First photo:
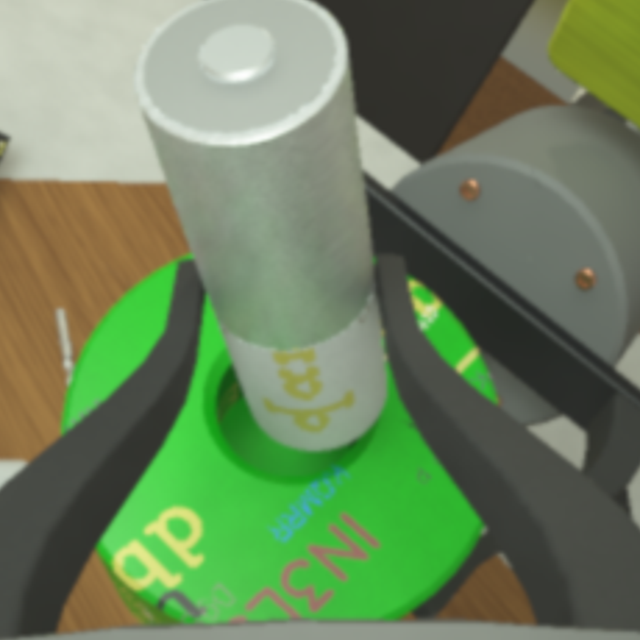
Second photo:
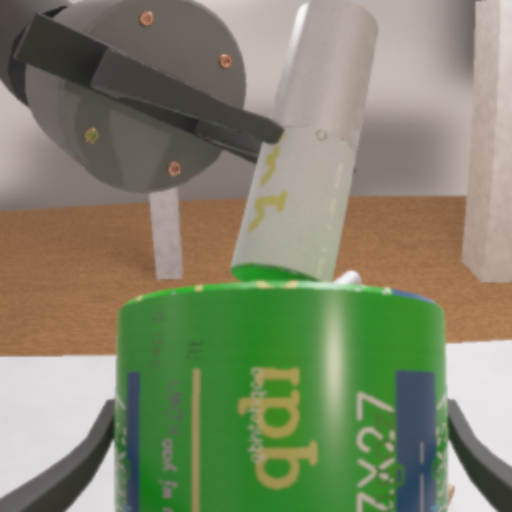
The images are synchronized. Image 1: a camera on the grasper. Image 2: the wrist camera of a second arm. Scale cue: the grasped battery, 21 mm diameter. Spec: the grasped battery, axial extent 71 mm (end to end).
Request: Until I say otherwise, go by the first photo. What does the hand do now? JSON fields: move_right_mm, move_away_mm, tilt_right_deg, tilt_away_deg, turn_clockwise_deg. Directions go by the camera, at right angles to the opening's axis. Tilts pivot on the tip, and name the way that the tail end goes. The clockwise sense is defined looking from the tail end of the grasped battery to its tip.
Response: {"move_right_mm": -3.4, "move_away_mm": -0.8, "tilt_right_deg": 12, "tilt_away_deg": -3, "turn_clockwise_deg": 0}
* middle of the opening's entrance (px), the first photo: (291, 401)
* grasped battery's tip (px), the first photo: (317, 388)
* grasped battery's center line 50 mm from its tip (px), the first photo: (268, 186)
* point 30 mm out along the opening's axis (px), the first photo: (308, 320)
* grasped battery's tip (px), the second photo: (279, 283)
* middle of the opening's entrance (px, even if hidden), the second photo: (291, 312)
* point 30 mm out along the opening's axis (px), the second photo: (290, 177)
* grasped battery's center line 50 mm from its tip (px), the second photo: (323, 85)
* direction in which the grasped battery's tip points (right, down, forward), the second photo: [-0.21, 0.94, -0.26]
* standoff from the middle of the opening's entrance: 5.6 mm
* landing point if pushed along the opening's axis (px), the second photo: (279, 310)
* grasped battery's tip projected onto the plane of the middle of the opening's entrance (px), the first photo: (314, 401)
